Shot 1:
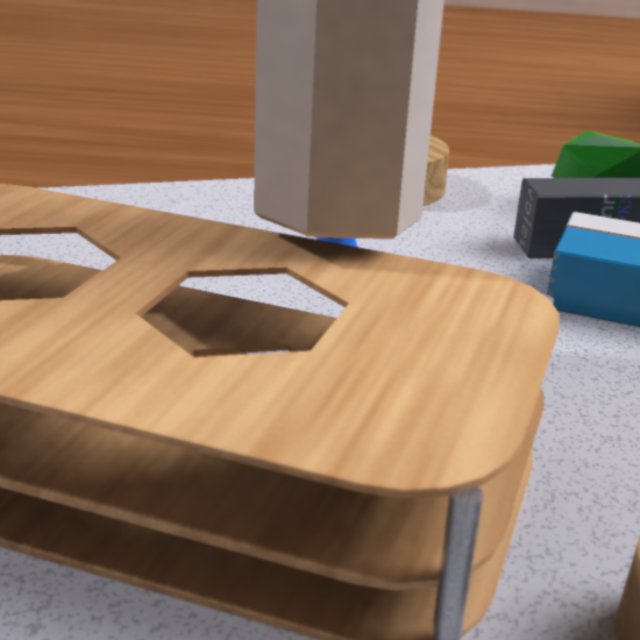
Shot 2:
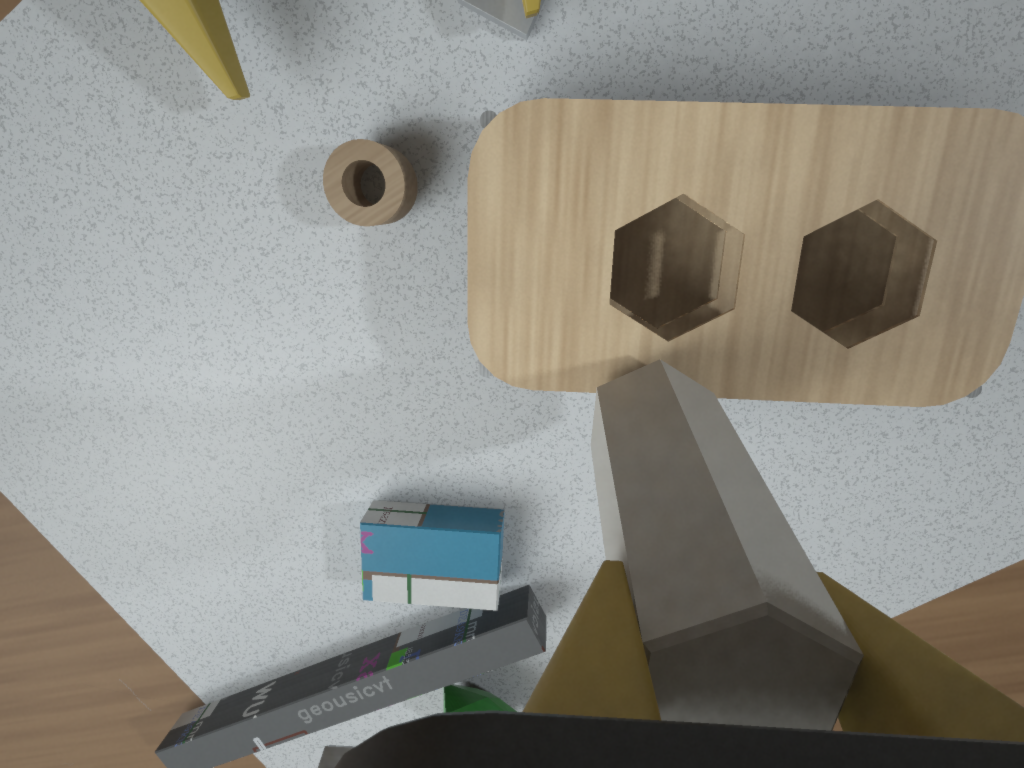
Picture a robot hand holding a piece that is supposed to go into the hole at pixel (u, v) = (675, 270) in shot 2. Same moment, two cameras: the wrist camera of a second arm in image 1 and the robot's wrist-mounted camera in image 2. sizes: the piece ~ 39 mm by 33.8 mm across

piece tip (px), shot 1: (339, 220)
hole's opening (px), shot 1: (244, 308)
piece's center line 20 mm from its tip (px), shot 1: (344, 129)
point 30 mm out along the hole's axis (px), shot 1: (238, 153)
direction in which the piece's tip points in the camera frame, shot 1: [-0.08, 0.89, 0.44]
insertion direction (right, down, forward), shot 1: [-0.06, 0.82, 0.57]
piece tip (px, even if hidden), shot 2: (650, 417)
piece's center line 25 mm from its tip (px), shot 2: (665, 464)
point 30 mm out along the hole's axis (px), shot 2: (700, 284)
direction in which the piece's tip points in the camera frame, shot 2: [0.04, -0.44, 0.90]
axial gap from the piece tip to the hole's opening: 2.9 mm
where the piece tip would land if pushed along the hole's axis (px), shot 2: (648, 414)
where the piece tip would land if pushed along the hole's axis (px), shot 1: (338, 232)
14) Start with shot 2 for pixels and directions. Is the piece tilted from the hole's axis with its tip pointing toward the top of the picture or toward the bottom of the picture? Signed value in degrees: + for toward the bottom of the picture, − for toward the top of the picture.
-9
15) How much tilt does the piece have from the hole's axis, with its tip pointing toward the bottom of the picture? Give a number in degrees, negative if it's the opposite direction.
-9
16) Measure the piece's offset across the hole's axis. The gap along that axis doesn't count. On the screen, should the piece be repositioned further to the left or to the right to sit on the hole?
It should be repositioned further to the right.
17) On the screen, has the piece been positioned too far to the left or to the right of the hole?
It has been positioned too far to the left.
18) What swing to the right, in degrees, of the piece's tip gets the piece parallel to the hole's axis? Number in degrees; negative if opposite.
1
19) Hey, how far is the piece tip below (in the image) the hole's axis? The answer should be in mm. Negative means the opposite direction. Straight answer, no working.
43.0
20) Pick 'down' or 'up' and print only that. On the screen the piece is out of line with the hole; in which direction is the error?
down
